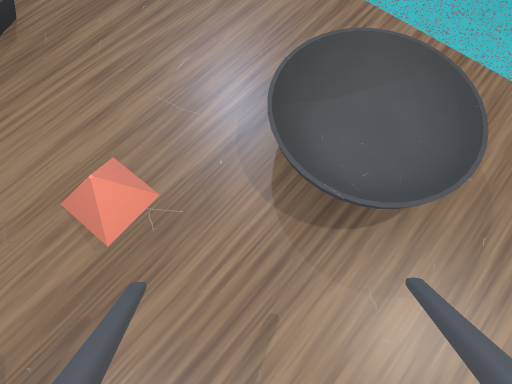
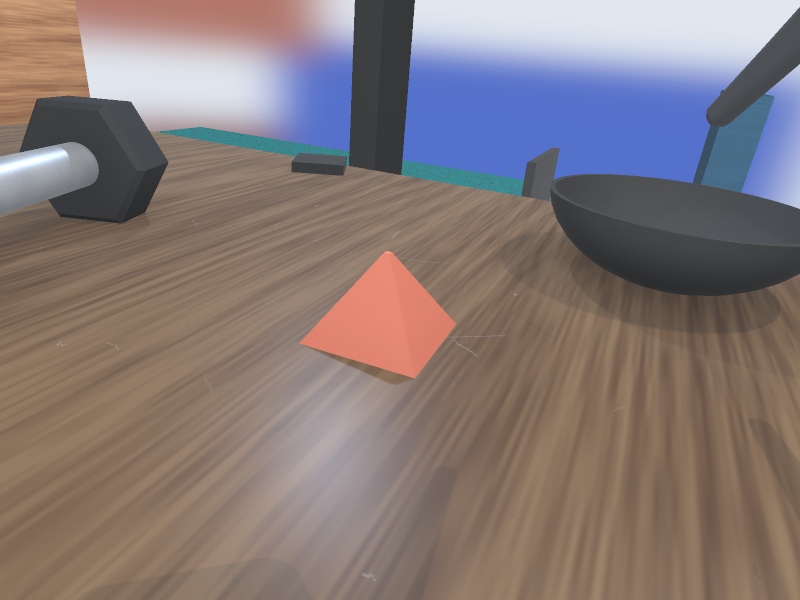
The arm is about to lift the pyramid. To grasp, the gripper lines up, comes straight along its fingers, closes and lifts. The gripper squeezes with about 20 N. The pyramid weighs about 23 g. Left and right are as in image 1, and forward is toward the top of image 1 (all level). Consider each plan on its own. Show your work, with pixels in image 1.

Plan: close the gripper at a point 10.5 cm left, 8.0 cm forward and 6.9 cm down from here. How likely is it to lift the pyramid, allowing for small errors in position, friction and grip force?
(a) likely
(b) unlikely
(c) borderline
Open fingertips: (21, 175) and (176, 174)
Their height above the table: 2.4 cm
Way in: clear.
The fingers overlap it by 1.3 cm from their tips.
They meet a corner or a slope.
That's too steep for friction to hold.
Answer: b

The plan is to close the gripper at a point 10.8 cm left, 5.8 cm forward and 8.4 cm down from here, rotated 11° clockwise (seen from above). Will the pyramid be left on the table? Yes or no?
Open fingertips: (26, 203) and (170, 229)
Their height above the table: 0.9 cm
Way in: clear.
The fingers overlap it by 0.6 cm from their tips.
They meet a corner or a slope.
That's too steep for friction to hold.
Answer: Yes
